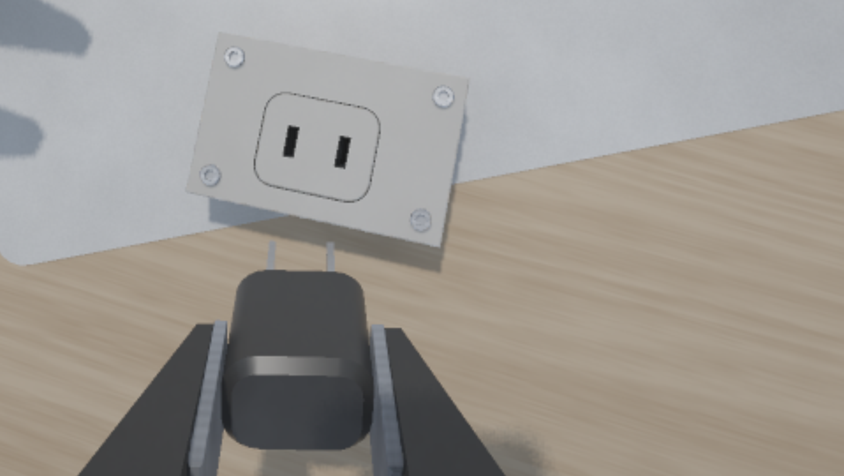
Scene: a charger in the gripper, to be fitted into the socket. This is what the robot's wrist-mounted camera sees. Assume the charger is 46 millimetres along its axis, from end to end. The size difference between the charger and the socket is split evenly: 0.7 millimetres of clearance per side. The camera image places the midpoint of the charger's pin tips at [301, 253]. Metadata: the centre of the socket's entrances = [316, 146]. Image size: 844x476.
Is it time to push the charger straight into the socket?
Not yet. Swing the charger's tail end 6° left and 24° up in the image, pivoting on its tip. Twist it 8° clockwise, as seen from its tail end. Shift the charger 2.3 mm right and 23.2 mm up in the image. Then guide it straight in.

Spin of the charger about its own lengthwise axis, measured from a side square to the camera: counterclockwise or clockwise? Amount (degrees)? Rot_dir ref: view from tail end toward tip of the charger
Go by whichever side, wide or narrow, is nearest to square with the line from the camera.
0°

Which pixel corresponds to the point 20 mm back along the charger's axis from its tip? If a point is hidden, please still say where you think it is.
[299, 311]

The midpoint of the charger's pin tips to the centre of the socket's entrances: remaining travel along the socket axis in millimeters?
Unclear from nearly end-on: roughly 0 to 15 mm. A look from the side would settle it.

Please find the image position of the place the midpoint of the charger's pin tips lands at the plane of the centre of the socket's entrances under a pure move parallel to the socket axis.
[306, 245]

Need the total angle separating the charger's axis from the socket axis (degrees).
25
